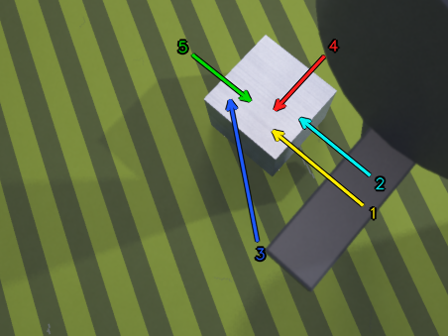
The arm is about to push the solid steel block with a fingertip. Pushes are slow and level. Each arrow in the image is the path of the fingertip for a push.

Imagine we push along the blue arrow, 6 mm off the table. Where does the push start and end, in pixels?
From [257, 240] to [230, 101]

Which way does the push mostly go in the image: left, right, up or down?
up

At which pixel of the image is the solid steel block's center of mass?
[269, 109]

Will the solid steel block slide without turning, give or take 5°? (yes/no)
no
